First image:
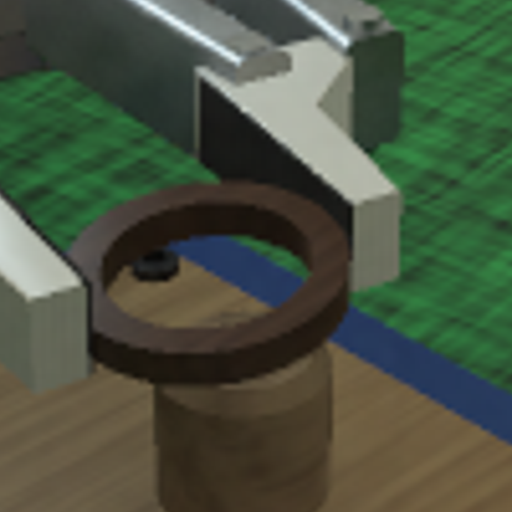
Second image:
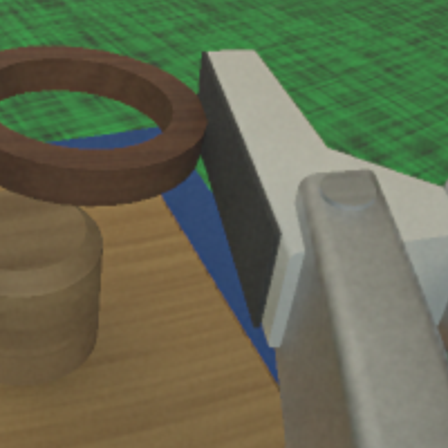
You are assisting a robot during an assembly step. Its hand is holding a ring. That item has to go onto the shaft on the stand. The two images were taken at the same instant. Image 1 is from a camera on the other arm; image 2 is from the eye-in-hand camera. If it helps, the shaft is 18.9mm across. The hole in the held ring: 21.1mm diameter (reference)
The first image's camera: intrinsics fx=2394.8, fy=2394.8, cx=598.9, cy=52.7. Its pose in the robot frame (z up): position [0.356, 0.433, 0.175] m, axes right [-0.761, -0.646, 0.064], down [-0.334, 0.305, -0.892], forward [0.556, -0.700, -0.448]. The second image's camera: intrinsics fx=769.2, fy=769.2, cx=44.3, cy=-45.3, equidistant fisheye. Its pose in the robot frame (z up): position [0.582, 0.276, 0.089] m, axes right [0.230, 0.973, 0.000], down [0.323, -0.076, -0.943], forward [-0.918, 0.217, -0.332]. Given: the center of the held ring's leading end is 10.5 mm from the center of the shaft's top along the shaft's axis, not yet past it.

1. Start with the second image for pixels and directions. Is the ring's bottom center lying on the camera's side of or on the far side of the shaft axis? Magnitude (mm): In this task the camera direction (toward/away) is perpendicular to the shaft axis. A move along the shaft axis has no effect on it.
far side, 3.9 mm
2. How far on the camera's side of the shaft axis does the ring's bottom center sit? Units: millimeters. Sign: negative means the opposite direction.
-3.9
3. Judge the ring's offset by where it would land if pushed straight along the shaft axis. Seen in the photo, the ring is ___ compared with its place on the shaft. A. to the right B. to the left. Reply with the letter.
A
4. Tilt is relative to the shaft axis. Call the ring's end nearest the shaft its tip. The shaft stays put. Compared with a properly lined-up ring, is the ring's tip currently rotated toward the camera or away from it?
The tip is rotated 3° toward the camera.
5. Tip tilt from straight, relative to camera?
3° toward the camera.
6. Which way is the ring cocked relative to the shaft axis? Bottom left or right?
left
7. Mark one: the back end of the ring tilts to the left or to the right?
right
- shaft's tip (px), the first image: [243, 349]
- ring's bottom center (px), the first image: [210, 298]
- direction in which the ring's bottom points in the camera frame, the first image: [-0.01, 0.85, 0.53]
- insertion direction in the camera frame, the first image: [-0.06, 0.89, 0.45]
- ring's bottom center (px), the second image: [73, 133]
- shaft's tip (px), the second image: [20, 227]
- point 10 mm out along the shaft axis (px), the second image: [19, 156]
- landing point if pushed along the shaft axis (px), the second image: [71, 207]
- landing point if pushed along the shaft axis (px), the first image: [211, 383]
